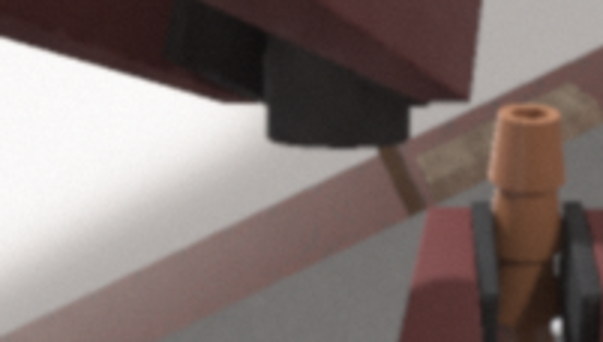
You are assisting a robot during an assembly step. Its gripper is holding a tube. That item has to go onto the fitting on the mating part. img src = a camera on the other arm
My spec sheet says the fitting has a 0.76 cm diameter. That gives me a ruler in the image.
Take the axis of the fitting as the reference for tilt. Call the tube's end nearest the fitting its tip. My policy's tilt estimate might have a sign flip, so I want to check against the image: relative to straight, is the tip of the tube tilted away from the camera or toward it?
The tip is tilted toward the camera.

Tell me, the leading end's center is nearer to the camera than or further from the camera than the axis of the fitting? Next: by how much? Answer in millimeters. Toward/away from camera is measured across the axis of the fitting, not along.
Nearer, 12.4 mm

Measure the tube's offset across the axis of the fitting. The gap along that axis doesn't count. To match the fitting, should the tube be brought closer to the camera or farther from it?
Farther

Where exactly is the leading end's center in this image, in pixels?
[338, 140]

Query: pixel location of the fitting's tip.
[529, 113]

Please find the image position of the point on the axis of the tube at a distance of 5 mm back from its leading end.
[339, 81]

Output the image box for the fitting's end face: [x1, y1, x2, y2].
[498, 104, 560, 122]

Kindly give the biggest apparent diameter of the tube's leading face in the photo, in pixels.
145 px

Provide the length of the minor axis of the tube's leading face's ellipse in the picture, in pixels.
18 px

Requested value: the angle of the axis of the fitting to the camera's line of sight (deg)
72 degrees

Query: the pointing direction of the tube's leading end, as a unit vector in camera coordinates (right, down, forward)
[-0.02, 1.00, 0.02]

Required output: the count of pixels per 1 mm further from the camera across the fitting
3.3

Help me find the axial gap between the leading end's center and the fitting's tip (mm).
1.3 mm

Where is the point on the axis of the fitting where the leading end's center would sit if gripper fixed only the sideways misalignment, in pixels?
[529, 100]

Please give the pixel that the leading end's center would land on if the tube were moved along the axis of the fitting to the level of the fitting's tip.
[338, 154]

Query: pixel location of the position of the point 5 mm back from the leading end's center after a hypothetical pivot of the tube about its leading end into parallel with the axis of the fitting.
[337, 83]

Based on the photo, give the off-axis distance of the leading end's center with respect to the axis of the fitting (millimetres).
21.3 mm
